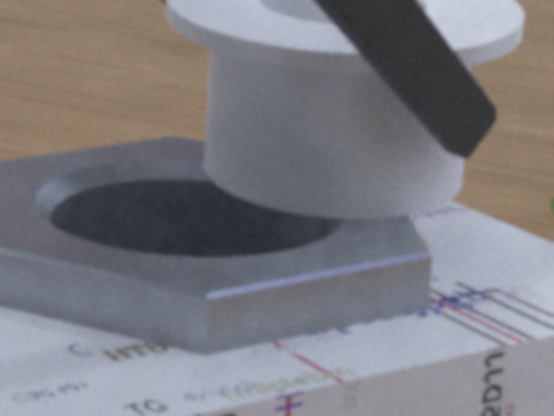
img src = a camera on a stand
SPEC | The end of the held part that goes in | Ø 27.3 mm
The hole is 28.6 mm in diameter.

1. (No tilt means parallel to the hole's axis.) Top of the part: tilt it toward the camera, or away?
Away
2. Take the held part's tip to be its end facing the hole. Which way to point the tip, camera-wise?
Toward the camera.
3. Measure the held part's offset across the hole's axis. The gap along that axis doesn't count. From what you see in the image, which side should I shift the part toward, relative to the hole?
The left
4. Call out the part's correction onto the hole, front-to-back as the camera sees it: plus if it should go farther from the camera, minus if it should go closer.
-11.6 mm
